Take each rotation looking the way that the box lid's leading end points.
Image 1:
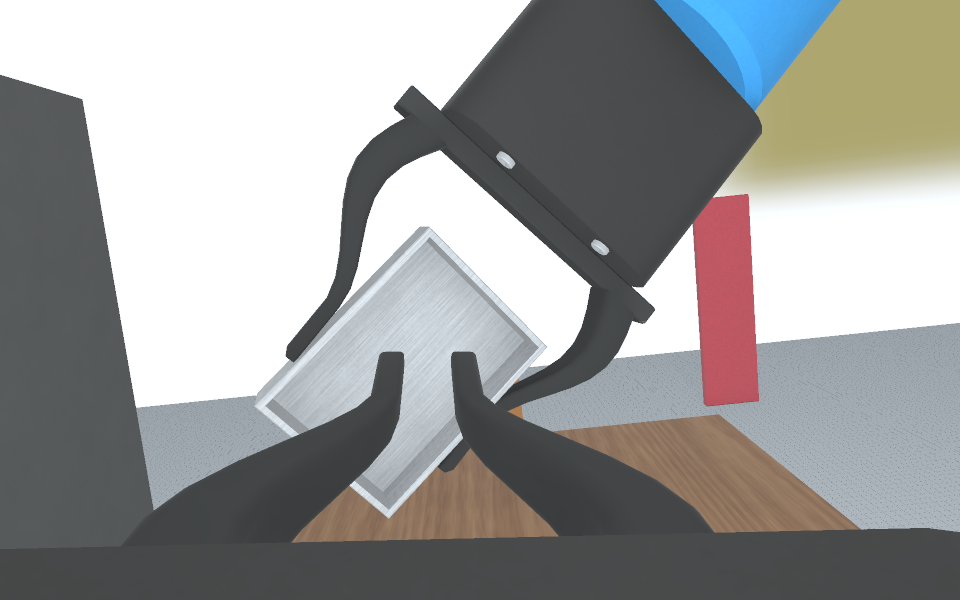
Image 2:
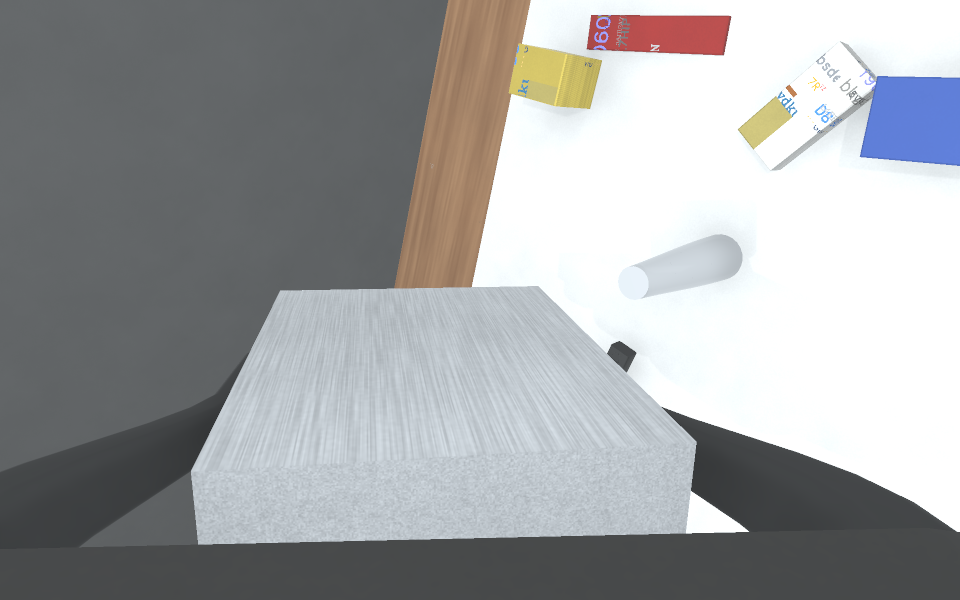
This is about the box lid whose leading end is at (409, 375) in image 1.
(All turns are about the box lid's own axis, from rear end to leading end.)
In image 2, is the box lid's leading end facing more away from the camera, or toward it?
away
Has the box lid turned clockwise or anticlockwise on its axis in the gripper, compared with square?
anticlockwise
